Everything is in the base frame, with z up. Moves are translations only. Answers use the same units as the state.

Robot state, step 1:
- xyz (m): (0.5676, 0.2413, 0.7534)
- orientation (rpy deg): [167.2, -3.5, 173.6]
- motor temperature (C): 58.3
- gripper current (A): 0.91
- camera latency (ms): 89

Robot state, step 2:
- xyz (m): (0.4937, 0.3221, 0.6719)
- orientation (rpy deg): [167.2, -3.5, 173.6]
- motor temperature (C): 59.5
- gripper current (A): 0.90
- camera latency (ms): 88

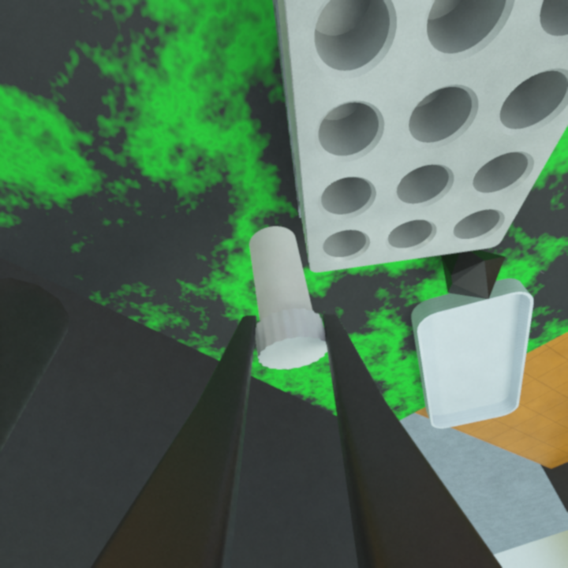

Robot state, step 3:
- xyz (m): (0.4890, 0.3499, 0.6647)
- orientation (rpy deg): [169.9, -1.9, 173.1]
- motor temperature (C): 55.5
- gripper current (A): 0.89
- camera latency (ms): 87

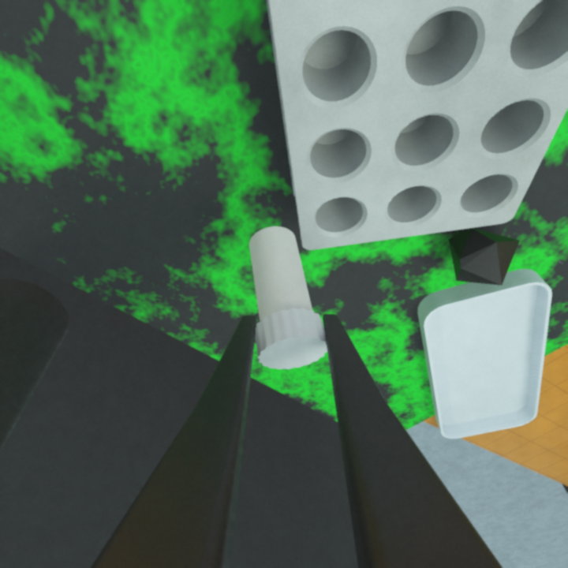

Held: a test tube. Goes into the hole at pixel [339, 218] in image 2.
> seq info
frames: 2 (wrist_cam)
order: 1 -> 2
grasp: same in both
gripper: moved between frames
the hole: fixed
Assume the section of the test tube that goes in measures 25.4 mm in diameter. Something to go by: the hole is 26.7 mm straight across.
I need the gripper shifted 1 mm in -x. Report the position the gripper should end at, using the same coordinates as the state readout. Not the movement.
(0.4880, 0.3499, 0.6647)
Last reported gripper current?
0.89 A
